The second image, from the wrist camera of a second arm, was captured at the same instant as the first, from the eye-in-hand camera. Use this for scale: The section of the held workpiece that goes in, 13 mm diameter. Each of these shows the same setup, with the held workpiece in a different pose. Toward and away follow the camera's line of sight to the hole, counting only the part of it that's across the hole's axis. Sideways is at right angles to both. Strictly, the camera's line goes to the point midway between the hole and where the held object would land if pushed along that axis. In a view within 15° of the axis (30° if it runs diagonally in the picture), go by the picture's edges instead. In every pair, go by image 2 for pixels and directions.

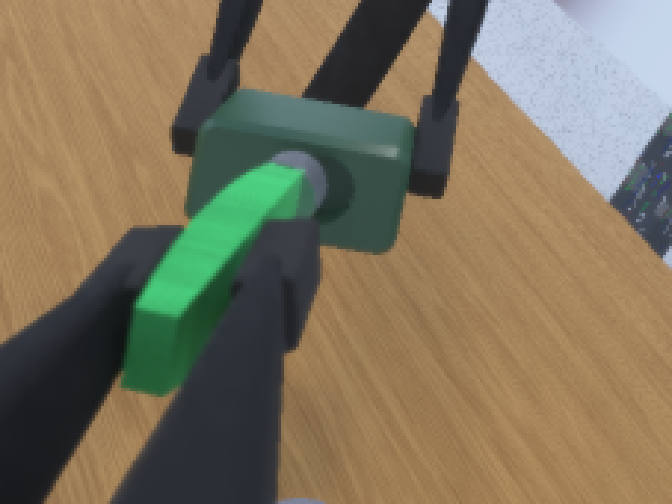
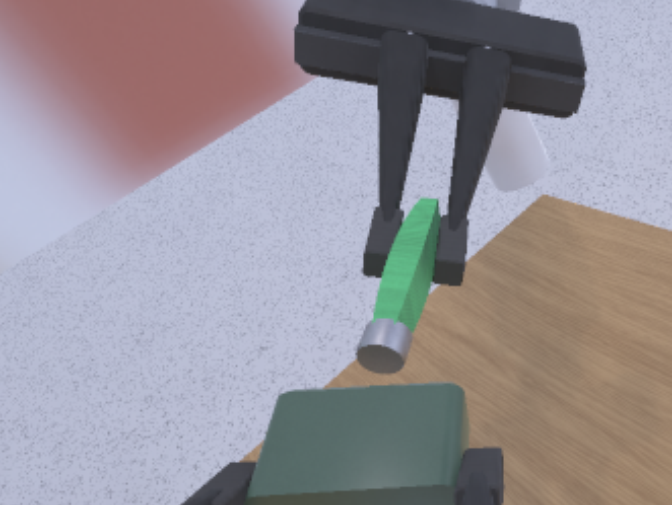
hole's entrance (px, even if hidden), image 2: (360, 408)

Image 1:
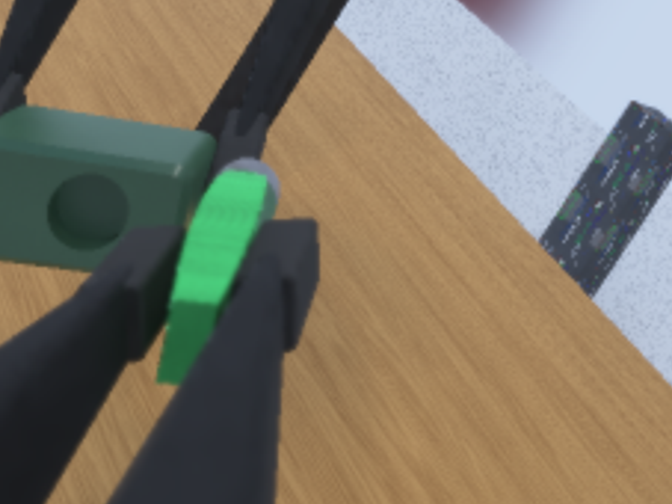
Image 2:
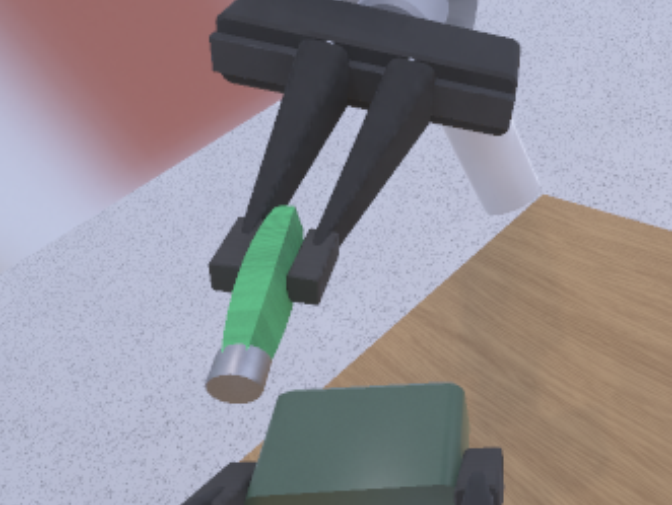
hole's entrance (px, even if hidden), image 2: (360, 408)
